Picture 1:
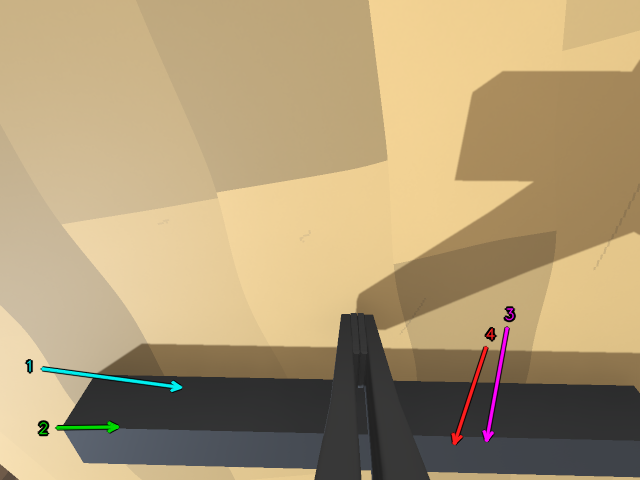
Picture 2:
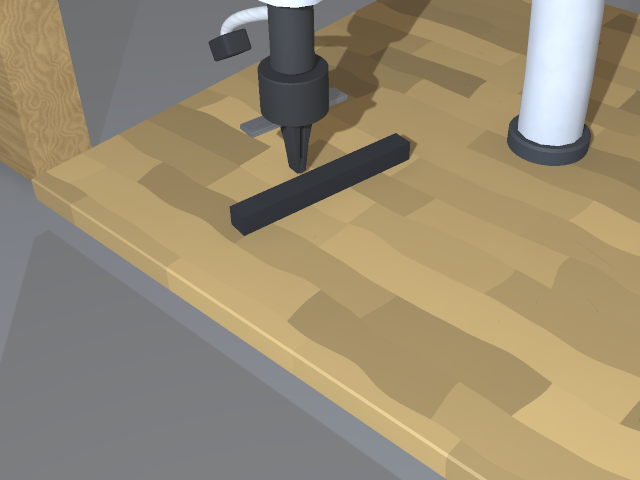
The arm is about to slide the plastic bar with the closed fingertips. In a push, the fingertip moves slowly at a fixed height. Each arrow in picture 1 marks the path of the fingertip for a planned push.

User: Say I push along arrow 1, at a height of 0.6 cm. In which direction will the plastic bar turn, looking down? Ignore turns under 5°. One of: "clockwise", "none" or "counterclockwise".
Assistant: none
